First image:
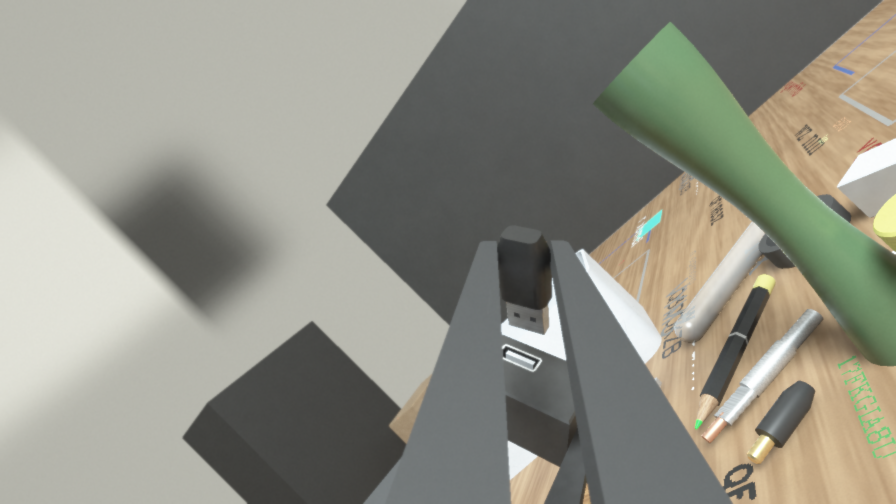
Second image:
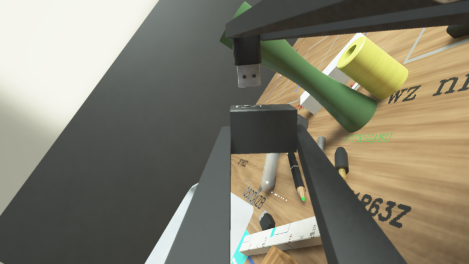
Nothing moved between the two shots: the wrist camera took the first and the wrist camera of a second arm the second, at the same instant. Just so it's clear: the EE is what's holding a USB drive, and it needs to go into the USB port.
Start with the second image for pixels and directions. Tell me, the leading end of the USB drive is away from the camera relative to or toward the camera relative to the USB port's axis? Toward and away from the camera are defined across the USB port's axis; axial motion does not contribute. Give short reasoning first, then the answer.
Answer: The second image: tip at (249, 86), USB port at (248, 106)
The first image: tip at (529, 325), USB port at (519, 357)
Let g be the gap along the axis, d the offset away from the second image's camera, and s the offset to the right in the second image
s ≈ 0.7 mm
In the second image it looks 10.9 mm out along the axis: 0.99 g + 0.12 d = 10.9
In the first image it looks 9.8 mm out along the axis: 0.68 g + 0.63 d - 0.37 s = 9.8
Solving: g = 10.4 mm, d = 4.7 mm
So: Away
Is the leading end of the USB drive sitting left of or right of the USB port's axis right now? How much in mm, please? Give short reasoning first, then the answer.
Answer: Tip at (249, 86), USB port at (248, 106)
Gap along the axis ≈ 10.4 mm
Pushed straight in, it lands at (249, 105)
Its miss has a component of 1.2 px right
Scale that way ≈ 1.81 px/mm
Offset = 1.2 / 1.81 = 0.7 mm
So: Right, 0.7 mm
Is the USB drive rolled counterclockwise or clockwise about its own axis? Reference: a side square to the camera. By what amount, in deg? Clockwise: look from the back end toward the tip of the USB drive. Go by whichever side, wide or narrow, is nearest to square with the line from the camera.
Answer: Counterclockwise, 6 degrees
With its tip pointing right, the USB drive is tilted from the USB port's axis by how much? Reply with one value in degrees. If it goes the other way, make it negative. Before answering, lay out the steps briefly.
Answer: Tip at (249, 86)
20 mm back along its center line: (246, 49)
If it were straight, that would be at (248, 49)
The difference has a component of 2.2 px left
At about 1.86 px/mm, that's 2.2 / 1.86 = 1.2 mm
Its back end leans asin(1.2 / 20) = 3° that way, so its tip points right
So: +3
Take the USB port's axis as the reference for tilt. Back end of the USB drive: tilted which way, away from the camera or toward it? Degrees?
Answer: Toward the camera, 3°
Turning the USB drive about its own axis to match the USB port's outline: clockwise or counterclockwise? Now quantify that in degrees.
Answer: Clockwise, 4 degrees
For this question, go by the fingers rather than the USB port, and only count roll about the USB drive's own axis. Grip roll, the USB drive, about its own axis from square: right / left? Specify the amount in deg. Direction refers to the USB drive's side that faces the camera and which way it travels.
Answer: Left, 28 degrees
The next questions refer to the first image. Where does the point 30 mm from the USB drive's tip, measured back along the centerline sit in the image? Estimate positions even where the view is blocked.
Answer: (522, 248)
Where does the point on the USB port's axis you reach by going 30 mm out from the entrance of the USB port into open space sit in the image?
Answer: (519, 284)
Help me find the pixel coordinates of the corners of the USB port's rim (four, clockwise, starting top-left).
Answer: (505, 345), (540, 360), (533, 370), (498, 355)
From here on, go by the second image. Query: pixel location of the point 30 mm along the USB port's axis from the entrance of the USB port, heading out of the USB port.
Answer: (247, 49)
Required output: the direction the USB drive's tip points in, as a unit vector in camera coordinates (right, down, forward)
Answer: [0.09, 0.96, 0.26]
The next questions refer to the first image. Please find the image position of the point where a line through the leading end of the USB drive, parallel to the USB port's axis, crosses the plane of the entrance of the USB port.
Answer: (528, 349)
